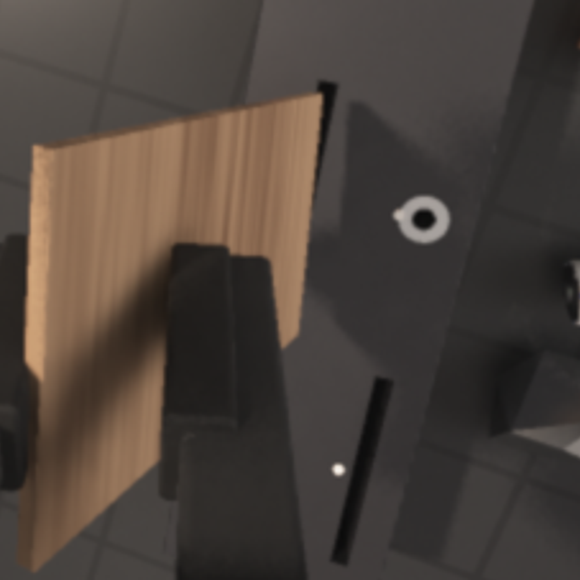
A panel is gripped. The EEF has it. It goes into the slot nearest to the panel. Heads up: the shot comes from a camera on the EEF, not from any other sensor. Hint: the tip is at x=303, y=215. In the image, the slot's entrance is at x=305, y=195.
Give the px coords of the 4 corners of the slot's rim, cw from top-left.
x=318, y=79, x=339, y=83, x=293, y=303, x=274, y=298

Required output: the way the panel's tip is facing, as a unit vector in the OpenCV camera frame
[0.50, -0.11, 0.86]

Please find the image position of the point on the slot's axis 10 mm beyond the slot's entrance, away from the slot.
x=303, y=210

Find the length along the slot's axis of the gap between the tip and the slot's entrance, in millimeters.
14 mm

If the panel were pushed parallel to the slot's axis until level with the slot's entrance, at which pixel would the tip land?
x=306, y=192

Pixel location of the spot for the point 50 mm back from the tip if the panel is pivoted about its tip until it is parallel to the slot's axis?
x=290, y=344

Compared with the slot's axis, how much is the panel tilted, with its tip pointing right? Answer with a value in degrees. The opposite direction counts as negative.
19

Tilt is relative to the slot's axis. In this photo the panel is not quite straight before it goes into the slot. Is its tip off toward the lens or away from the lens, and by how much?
Away from the lens, 4°

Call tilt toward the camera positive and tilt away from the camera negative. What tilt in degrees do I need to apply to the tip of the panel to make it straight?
+4°

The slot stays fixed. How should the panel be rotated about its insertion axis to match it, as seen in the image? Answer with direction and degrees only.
clockwise 6 degrees

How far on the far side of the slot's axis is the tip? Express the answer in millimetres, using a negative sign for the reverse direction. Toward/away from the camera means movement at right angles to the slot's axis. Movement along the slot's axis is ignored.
0

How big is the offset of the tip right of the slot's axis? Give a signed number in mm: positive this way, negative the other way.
0

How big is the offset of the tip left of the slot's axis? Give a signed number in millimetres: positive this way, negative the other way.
0
